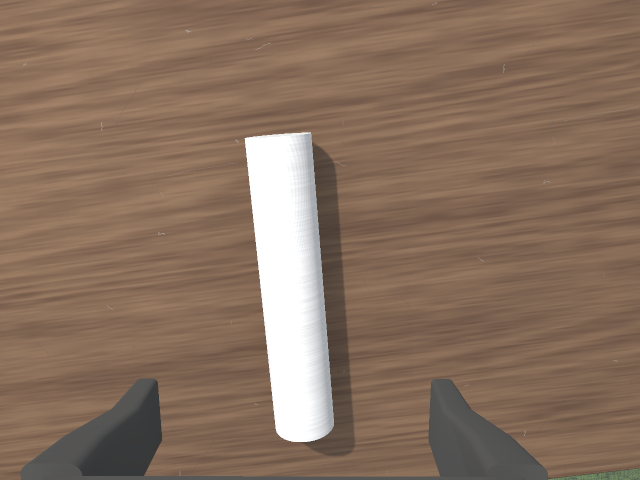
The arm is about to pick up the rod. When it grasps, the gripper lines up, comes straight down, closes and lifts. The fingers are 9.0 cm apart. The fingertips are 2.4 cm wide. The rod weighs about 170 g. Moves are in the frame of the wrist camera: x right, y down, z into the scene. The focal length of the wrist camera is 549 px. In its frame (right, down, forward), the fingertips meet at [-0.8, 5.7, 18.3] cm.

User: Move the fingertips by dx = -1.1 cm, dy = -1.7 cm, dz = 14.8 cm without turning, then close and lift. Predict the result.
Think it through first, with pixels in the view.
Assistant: Open fingertips: [212, 306] and [361, 306]
Their height above the table: 1.4 cm
Way in: clear.
The fingers overlap it by 2.3 cm from their tips.
Width at the pads: 3.6 cm
Once gripped, the pads press on it head-on.
Weight: about 170 g
Center of mass: [292, 289], 1.2 cm horizontally from the middle of where it's gripped
The pads can hold that.
Answer: It's held firmly, and lifts cleanly.
